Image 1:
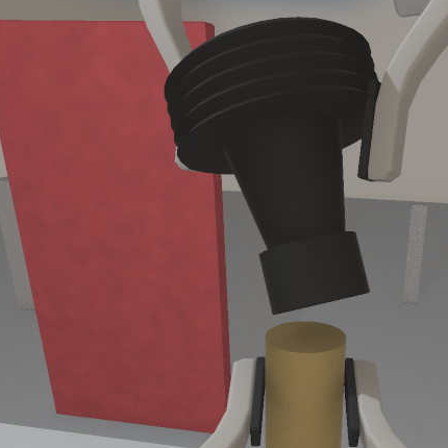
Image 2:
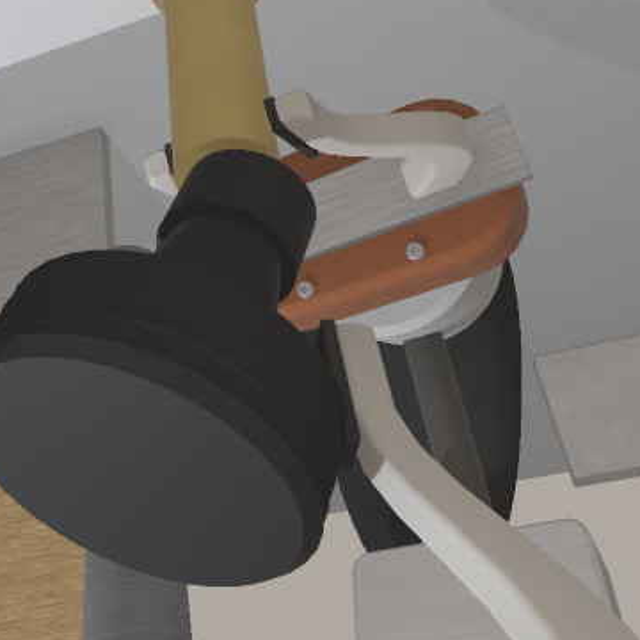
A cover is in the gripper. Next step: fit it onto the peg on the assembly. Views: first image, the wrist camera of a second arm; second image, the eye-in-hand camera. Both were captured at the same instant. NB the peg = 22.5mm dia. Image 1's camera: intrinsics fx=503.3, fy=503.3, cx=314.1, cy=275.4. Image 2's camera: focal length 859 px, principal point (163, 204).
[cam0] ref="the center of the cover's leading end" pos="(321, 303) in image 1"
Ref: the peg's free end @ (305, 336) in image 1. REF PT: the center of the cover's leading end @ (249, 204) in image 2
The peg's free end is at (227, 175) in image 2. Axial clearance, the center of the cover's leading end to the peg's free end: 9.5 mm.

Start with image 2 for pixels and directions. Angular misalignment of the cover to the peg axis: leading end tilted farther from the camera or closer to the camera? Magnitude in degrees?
Farther, 13°
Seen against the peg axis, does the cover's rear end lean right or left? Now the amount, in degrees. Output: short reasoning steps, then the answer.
Leading end at (249, 204)
50 mm back along its center line: (161, 399)
If it were straight, that would be at (279, 442)
The difference has a component of 110.5 px left
At about 6.22 px/mm, that's 110.5 / 6.22 = 17.8 mm
Its rear end leans asin(17.8 / 50) = 21° that way, so its leading end points right
Answer: Left, 21°
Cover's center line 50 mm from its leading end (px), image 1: (280, 128)
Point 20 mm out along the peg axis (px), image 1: (307, 266)
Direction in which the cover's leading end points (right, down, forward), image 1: [0.23, 0.97, -0.06]
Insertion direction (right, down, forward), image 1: [-0.03, 0.96, 0.28]
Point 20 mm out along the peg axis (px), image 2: (235, 252)
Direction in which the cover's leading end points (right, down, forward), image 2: [0.35, -0.62, 0.70]
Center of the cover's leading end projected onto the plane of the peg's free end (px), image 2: (244, 168)
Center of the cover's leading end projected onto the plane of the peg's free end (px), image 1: (320, 336)
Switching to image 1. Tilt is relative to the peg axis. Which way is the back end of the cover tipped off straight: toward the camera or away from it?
The back end is tipped away from the camera.
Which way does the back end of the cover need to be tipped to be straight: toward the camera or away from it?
The back end needs to be tipped toward the camera.
